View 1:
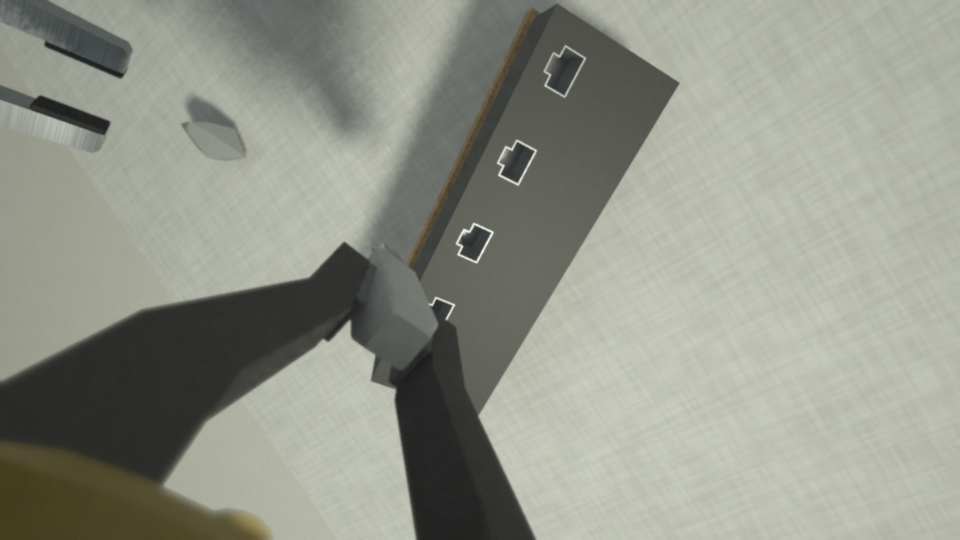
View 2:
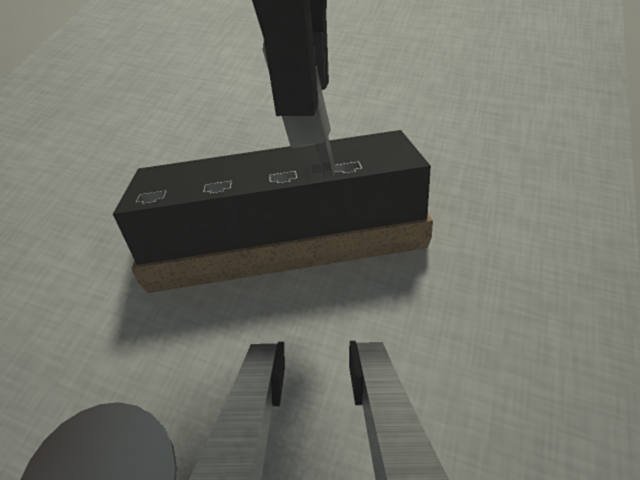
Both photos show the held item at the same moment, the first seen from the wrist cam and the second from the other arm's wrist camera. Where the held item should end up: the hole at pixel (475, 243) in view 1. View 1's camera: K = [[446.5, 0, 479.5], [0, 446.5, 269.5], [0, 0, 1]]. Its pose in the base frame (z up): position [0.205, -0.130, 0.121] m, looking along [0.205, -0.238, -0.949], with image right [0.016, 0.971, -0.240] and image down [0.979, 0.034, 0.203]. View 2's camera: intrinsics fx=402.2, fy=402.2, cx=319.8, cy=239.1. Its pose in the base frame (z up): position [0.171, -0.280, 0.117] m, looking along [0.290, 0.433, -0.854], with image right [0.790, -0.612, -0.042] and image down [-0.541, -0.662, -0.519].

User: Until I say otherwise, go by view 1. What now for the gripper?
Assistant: Tilt the held item's rear end 9 degrees left and 4 degrees to the far side, pivoting on its tip. Roll it 16 degrees counterclockwise, as seen from its rear end. Move the held item 32 mm right and 2 mm to the near side. Then slide it straight in.
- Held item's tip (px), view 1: [379, 262]
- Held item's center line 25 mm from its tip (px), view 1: [386, 290]
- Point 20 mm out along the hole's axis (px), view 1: [482, 264]
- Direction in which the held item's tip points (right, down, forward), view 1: [-0.27, -0.31, 0.91]
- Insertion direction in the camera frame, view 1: [-0.12, -0.38, 0.92]
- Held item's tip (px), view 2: [321, 176]
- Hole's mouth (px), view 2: [283, 176]
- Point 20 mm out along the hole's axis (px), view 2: [275, 135]
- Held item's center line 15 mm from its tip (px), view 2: [311, 139]
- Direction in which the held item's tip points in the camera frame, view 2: [0.24, 0.84, 0.49]
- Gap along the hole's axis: 11 mm
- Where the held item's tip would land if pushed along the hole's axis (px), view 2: [323, 200]
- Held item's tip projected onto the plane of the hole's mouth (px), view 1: [382, 250]
